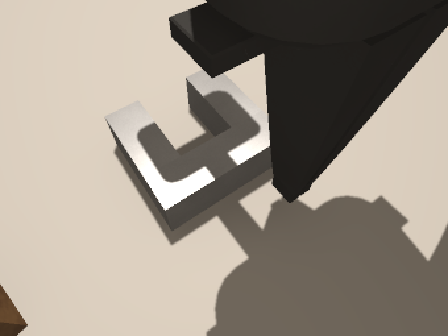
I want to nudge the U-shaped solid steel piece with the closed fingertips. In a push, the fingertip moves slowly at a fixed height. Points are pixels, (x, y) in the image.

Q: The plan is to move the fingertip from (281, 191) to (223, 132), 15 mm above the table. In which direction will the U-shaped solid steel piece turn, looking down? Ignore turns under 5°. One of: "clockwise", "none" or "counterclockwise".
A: counterclockwise
